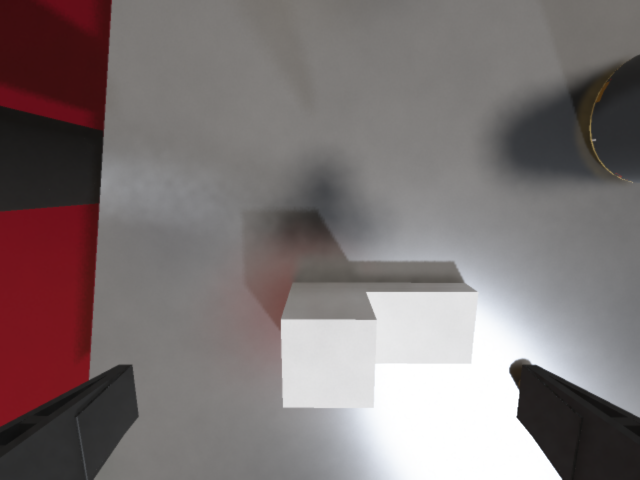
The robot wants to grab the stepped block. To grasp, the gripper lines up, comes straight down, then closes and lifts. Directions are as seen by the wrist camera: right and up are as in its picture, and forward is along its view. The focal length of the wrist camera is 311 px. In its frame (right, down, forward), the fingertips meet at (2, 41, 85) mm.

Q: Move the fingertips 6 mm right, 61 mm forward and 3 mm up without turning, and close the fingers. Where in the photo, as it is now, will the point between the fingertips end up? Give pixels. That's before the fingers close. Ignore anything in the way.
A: (335, 321)

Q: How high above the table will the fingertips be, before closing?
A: 59 mm

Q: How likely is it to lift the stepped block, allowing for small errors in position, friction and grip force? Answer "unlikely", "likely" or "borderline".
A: unlikely
